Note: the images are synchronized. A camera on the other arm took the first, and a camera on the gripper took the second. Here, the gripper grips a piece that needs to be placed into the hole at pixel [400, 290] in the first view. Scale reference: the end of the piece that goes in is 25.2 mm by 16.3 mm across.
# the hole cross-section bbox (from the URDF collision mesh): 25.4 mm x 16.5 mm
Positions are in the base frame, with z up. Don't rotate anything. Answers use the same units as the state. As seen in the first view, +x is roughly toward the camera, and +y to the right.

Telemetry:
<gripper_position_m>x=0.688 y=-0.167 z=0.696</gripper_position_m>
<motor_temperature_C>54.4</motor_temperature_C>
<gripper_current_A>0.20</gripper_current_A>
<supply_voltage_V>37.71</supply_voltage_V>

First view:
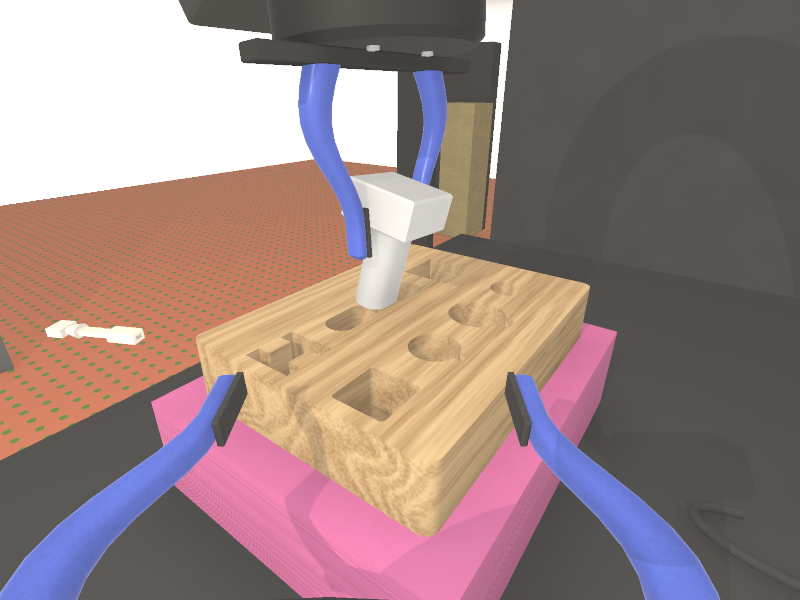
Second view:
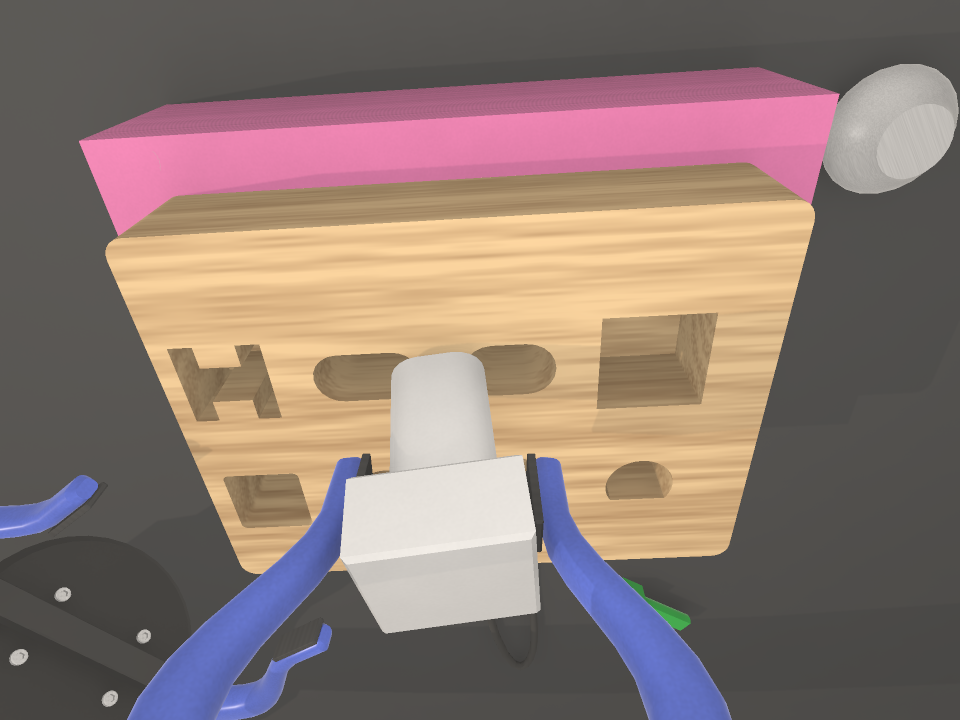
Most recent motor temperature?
54.4 C
